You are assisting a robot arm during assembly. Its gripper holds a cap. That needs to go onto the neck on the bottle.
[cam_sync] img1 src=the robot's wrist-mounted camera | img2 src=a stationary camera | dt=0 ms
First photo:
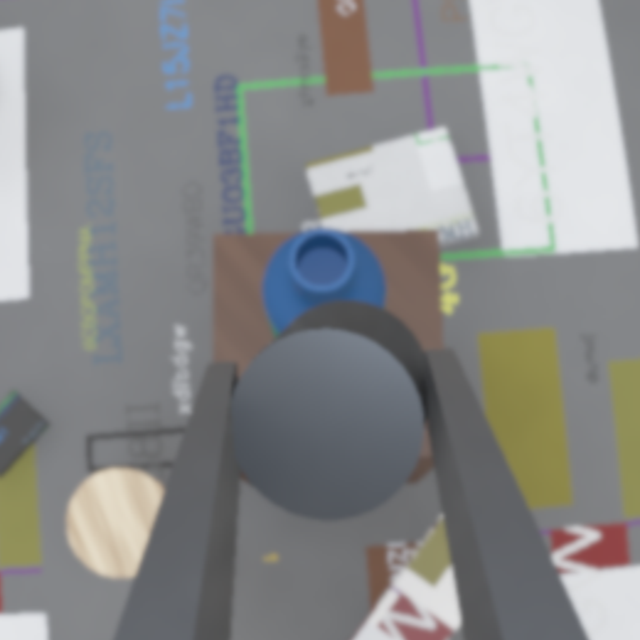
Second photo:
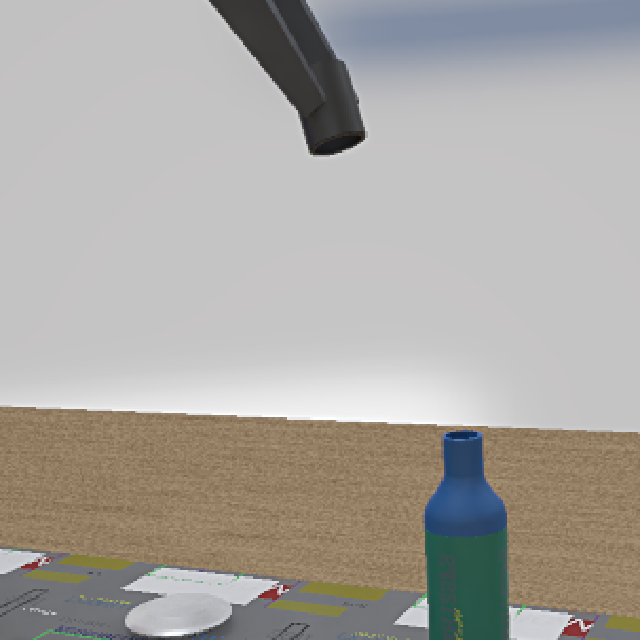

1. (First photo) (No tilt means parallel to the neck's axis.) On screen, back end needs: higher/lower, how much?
Higher, 18.6°
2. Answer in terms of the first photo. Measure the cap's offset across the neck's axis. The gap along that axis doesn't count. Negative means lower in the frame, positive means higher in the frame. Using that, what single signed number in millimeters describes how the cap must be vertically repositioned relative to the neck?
+31 mm
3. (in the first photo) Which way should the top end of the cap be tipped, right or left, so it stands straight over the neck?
It should be tipped right.
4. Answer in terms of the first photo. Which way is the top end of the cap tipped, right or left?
It's tipped left.
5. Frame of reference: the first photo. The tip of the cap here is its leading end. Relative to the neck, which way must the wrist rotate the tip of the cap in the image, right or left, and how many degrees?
Left, 5.6 degrees
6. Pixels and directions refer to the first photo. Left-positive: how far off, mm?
-4 mm
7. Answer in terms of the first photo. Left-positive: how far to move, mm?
4 mm
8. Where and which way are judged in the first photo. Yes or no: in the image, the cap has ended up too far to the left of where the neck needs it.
No
